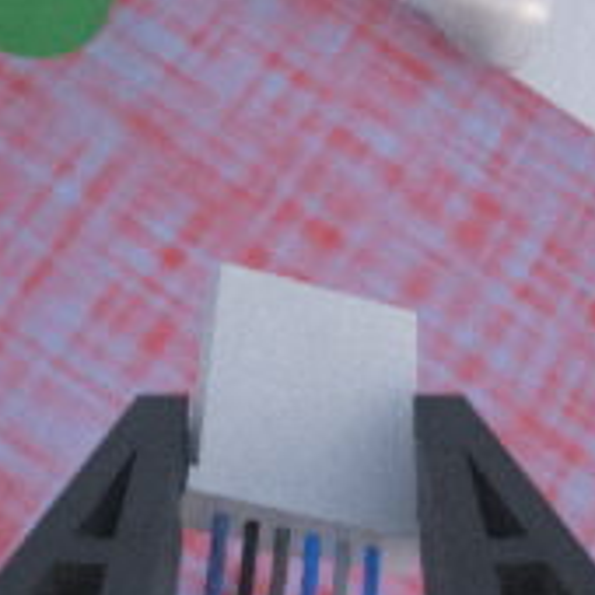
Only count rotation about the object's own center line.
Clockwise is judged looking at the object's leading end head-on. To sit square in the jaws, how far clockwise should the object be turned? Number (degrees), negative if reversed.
18
